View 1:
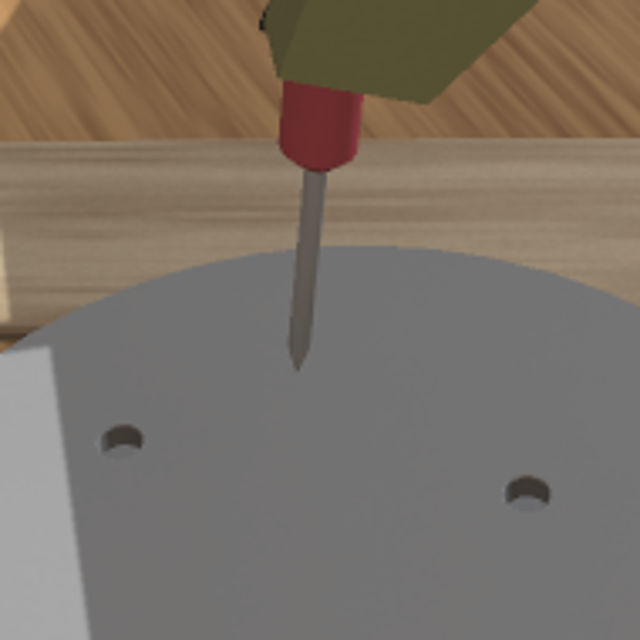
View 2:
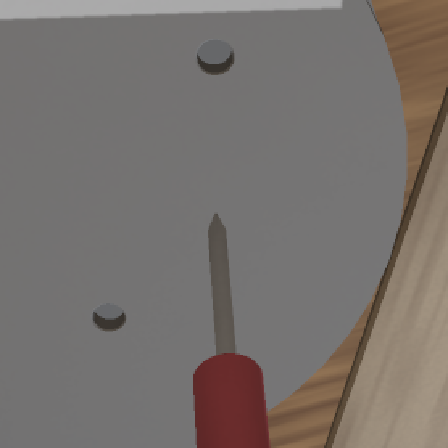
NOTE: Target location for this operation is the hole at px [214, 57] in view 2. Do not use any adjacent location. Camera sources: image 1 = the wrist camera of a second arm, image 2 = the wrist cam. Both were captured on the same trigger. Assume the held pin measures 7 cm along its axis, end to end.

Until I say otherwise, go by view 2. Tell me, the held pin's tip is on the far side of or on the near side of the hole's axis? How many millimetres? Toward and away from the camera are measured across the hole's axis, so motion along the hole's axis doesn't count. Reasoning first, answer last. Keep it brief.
View 2: tip at (215, 213), hole at (214, 57)
View 1: tip at (296, 371), hole at (119, 441)
Let g be the gap along the axis, d the offset away from view 2's camera, and s the offset to the right in view 2
s ≈ -0.9 mm
In view 2 it looks 16.4 mm out along the axis: 0.41 g + 0.91 d + 0.01 s = 16.4
In view 1 it looks 3.4 mm out along the axis: 0.71 g + 0.02 d + 0.7 s = 3.4
Solving: g = 5.2 mm, d = 15.7 mm
Answer: 15.7 mm to the far side

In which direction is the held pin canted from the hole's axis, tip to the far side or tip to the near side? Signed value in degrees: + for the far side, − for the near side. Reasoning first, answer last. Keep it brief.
Tip at (215, 213)
30 mm back along its center line: (231, 426)
If it were straight, that would be at (225, 390)
The difference has a component of 38.3 px to the far side
At about 8.65 px/mm, that's 38.3 / 8.65 = 4.4 mm
Its rear end leans asin(4.4 / 30) = 8° that way, so its tip points to the near side
Answer: -8

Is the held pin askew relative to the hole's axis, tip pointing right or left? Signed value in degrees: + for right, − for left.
-1

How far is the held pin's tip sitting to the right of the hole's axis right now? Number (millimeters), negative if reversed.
-0.9
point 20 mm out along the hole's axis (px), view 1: (95, 264)
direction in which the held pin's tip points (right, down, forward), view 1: [-0.06, 0.89, 0.46]
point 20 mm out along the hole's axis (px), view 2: (221, 149)
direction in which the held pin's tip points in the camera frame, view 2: [-0.09, -0.69, 0.72]
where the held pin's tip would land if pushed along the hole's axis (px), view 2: (214, 189)
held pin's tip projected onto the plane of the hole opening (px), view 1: (300, 415)

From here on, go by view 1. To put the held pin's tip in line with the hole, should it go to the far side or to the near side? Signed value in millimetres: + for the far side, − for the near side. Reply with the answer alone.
-0.3
